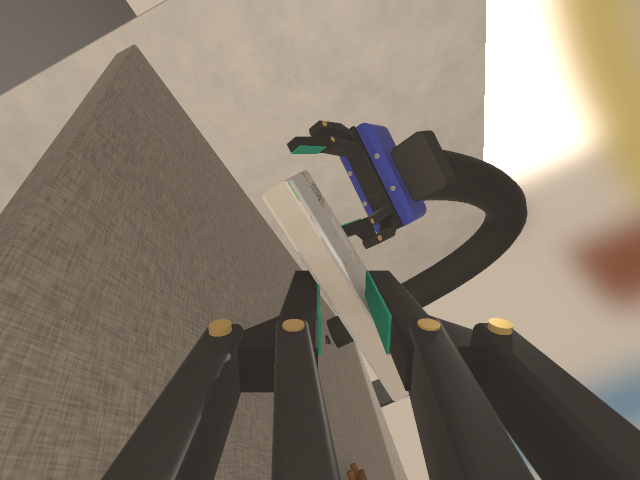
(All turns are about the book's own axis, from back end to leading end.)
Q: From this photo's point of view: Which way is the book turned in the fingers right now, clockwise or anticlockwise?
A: Anticlockwise
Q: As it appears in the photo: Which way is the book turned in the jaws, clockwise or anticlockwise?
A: Anticlockwise
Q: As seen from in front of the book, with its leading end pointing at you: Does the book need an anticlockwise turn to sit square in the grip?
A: Yes
